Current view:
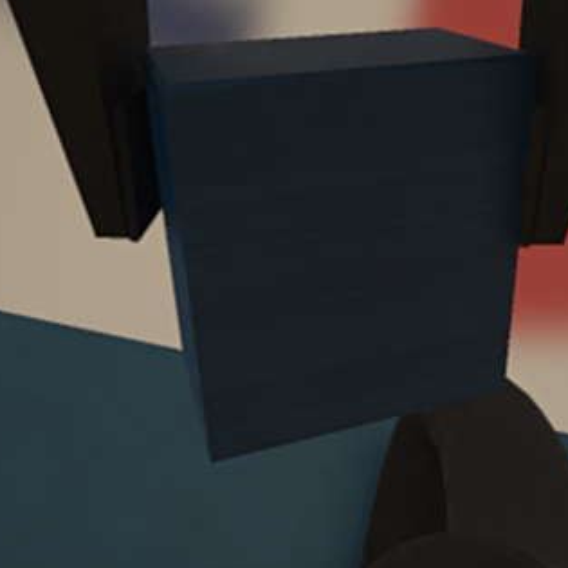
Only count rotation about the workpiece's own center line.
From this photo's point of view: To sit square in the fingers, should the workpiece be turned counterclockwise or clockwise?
clockwise
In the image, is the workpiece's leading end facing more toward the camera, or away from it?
away
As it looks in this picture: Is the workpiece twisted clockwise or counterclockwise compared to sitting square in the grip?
counterclockwise
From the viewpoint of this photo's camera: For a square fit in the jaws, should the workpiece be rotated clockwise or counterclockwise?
clockwise
